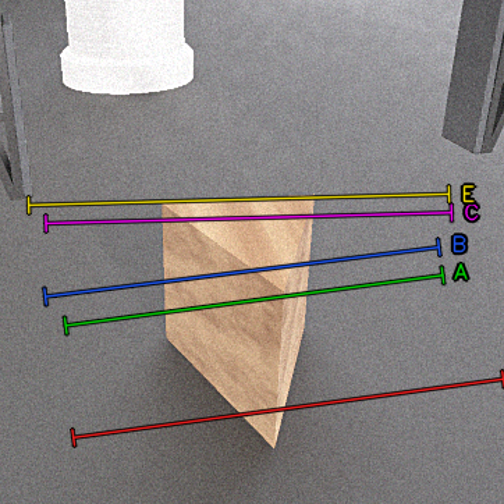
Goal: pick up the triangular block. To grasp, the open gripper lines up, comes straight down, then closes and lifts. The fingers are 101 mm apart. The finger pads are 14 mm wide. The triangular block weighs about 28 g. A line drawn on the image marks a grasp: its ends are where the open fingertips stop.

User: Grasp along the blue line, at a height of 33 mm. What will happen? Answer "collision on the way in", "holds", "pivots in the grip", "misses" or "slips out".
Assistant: holds
